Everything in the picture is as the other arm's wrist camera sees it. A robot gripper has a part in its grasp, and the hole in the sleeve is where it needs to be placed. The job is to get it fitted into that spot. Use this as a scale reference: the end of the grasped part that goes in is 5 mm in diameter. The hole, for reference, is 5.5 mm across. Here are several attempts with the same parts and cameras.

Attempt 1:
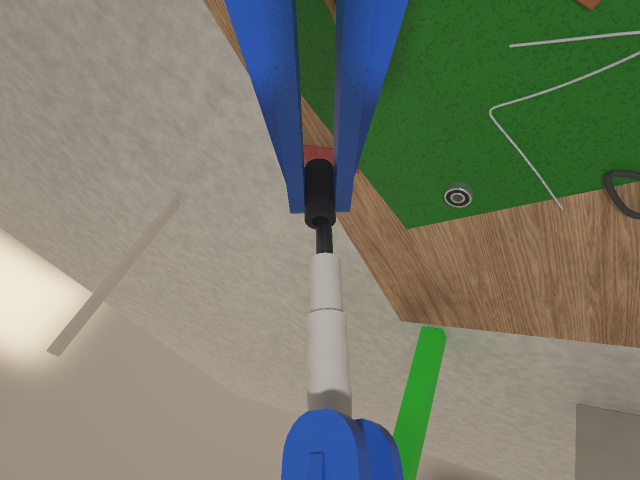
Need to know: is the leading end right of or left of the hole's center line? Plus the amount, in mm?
right, 1.0 mm
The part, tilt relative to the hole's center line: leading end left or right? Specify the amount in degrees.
0 degrees
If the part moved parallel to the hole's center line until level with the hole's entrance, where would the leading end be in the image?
[323, 222]

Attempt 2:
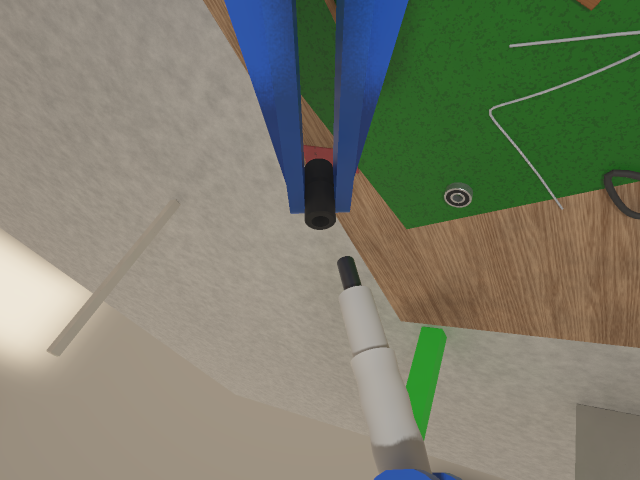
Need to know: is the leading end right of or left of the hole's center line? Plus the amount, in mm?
right, 6.7 mm
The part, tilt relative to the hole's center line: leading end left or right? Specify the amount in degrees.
left, 9 degrees
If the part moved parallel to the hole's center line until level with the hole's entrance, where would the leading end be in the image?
[342, 217]

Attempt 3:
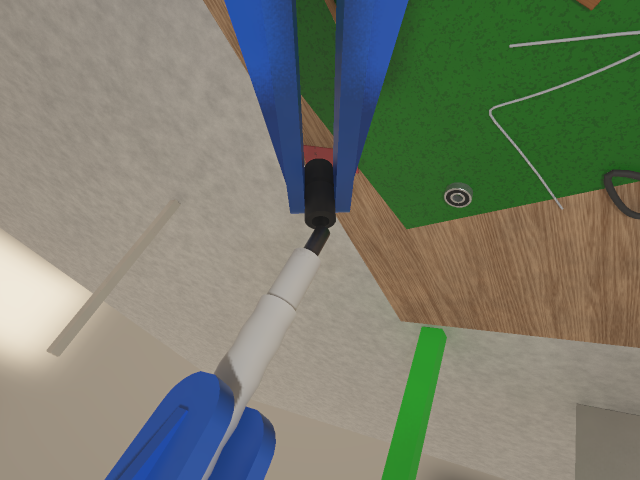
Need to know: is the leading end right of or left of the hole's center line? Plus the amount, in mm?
right, 0.7 mm
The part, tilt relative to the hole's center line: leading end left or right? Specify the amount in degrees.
right, 26 degrees
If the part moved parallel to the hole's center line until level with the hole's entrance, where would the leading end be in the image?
[322, 223]

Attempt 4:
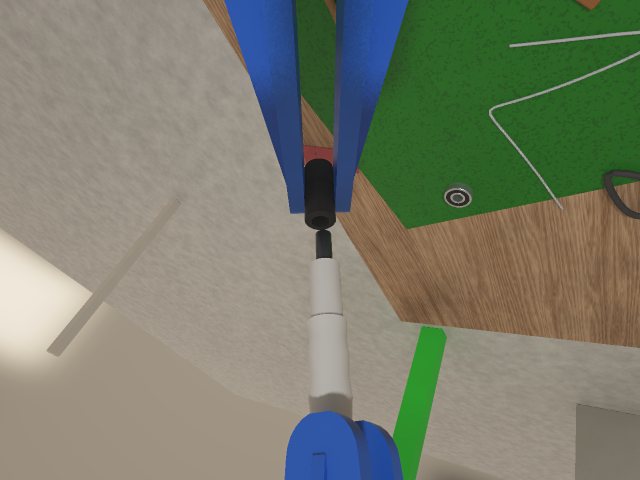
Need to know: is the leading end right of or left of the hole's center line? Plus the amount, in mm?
right, 0.7 mm
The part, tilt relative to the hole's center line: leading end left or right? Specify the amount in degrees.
0 degrees
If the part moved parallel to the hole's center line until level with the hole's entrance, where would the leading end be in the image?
[323, 227]

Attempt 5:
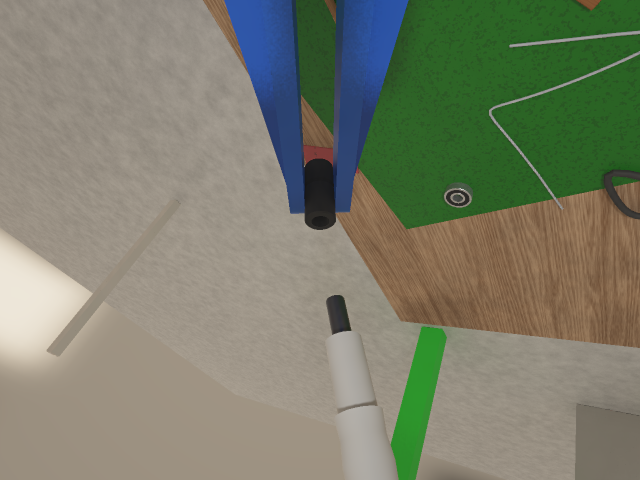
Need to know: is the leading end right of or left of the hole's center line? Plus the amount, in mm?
right, 3.2 mm
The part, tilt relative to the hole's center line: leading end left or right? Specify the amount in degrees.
left, 8 degrees
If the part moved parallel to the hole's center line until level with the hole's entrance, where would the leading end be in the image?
[330, 217]

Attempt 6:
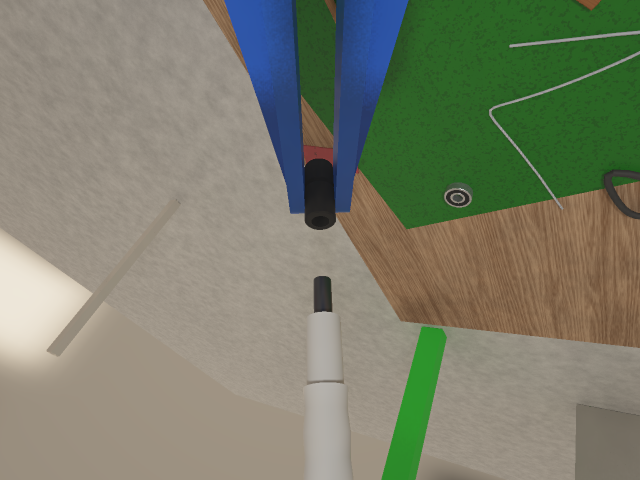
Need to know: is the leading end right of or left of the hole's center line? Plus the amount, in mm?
0.0 mm
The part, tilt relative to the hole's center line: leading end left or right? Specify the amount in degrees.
0 degrees
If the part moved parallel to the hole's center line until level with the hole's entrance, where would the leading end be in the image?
[320, 221]

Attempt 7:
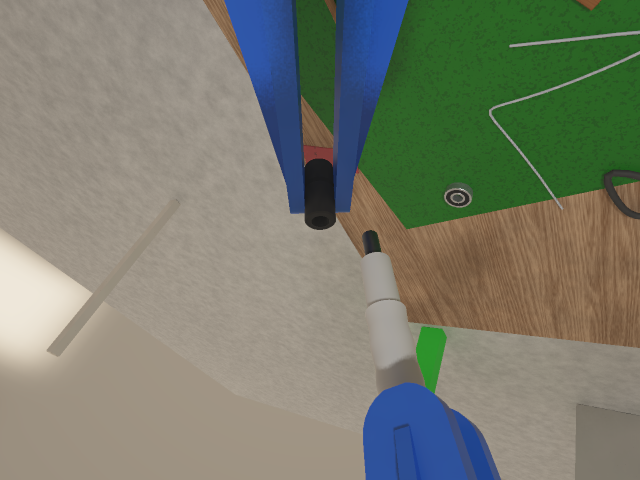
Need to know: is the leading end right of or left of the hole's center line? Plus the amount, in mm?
right, 14.8 mm
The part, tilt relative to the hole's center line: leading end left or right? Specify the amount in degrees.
left, 3 degrees
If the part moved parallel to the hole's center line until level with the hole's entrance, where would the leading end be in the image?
[368, 228]

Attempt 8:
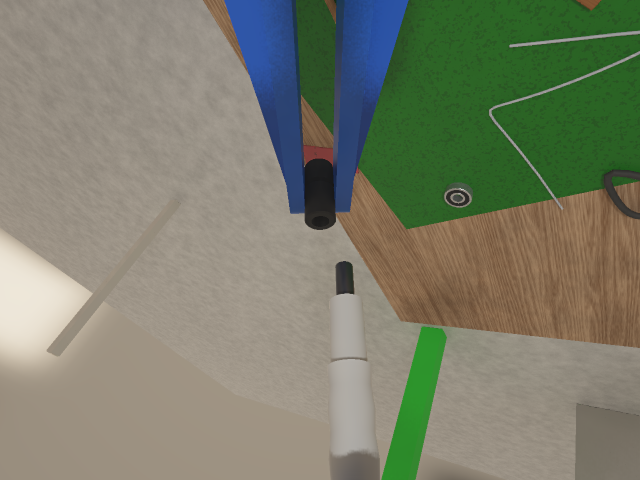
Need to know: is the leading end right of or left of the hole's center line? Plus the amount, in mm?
right, 6.3 mm
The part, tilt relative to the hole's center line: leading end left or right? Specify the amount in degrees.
right, 1 degree
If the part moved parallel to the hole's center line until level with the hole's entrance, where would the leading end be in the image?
[340, 221]
